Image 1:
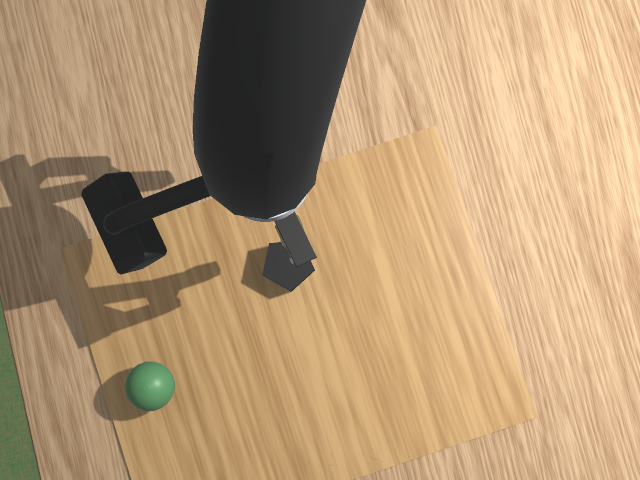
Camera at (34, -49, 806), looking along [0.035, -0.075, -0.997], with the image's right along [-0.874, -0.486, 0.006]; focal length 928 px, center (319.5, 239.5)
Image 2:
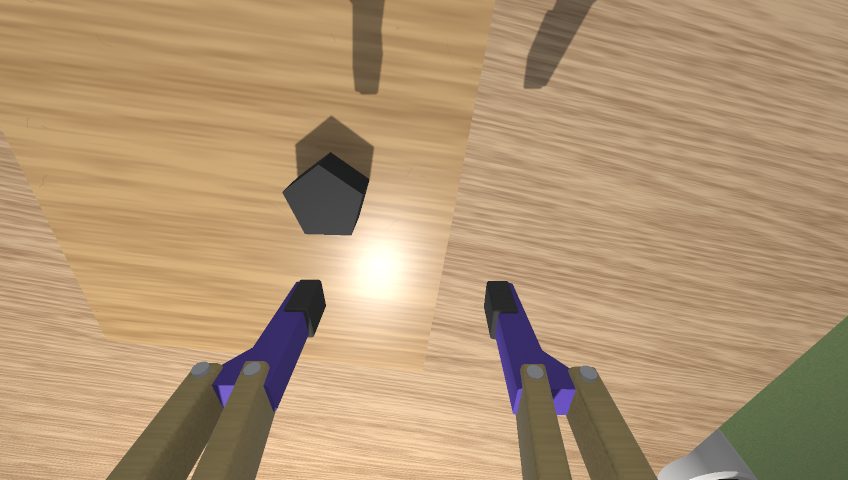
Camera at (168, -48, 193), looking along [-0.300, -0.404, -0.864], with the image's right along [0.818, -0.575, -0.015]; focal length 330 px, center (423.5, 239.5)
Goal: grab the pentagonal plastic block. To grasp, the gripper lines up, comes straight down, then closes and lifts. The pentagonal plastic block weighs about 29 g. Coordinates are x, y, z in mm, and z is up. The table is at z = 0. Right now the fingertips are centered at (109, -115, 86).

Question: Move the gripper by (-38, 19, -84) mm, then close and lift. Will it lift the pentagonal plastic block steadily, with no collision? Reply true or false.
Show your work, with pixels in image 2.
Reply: Open fingertips: (296, 217) and (399, 217)
Their height above the table: 2 mm
Way in: clear.
The fingers overlap it by 22 mm from their tips.
Width at the pads: 31 mm
Once gripped, the pads press on it about 20° from head-on.
Weight: about 29 g
Center of mass: (329, 197), 17 mm horizontally from the middle of where it's gripped
The pads can hold that.
Answer: true

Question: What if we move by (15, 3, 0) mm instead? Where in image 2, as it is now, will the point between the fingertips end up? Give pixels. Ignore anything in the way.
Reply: (430, 272)

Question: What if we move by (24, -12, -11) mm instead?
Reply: (465, 270)
